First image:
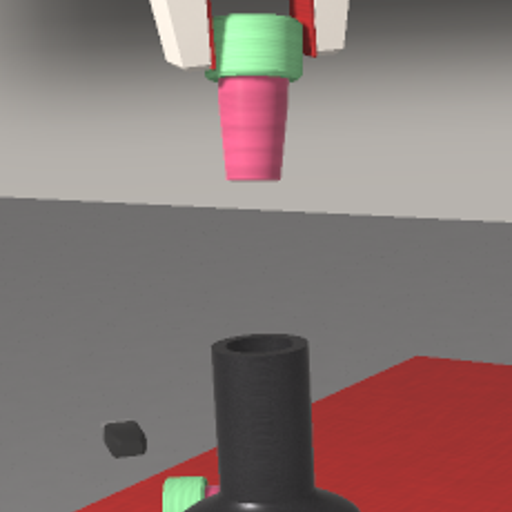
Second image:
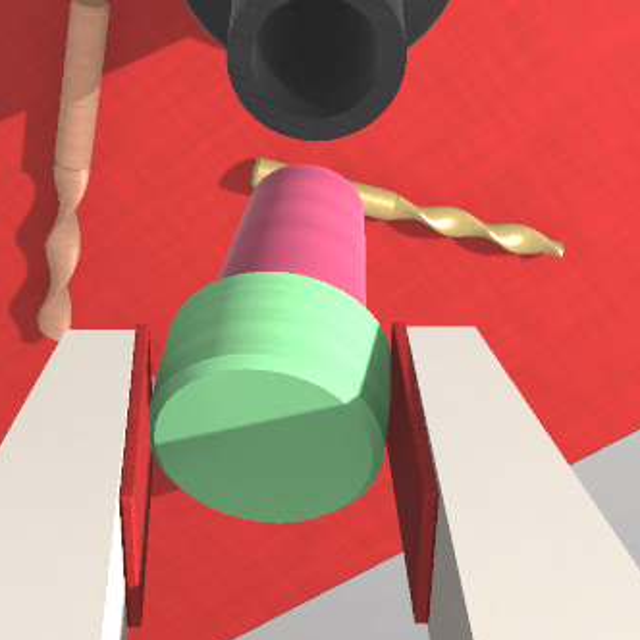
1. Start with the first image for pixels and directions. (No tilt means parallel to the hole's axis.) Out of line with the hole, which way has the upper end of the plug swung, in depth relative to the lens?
Away from the lens
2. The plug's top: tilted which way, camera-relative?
Away from the camera.
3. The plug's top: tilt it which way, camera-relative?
Toward the camera.
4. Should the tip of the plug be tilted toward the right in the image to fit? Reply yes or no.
yes
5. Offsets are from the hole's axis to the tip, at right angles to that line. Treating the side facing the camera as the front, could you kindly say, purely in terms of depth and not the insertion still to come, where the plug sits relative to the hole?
Behind it
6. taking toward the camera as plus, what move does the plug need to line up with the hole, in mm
+1.0 mm
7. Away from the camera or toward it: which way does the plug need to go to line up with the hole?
toward
